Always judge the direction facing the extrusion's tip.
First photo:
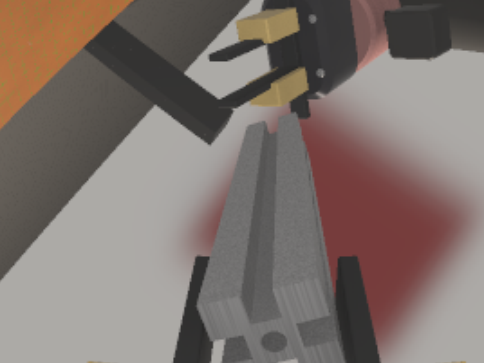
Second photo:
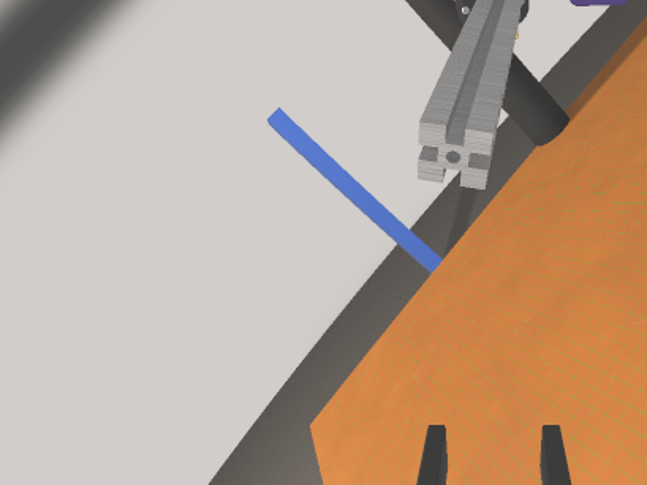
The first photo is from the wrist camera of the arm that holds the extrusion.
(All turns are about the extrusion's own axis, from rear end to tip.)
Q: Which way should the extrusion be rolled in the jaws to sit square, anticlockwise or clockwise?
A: Anticlockwise
